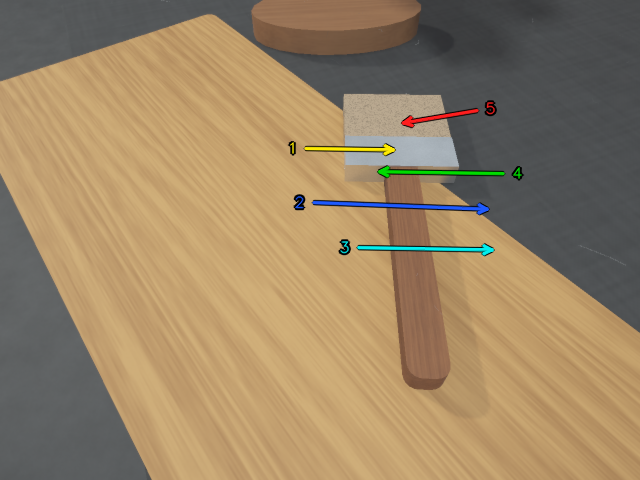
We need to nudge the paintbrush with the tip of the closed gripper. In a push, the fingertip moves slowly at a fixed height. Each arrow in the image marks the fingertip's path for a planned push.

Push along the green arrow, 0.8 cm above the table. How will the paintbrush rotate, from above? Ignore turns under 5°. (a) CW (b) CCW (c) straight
c
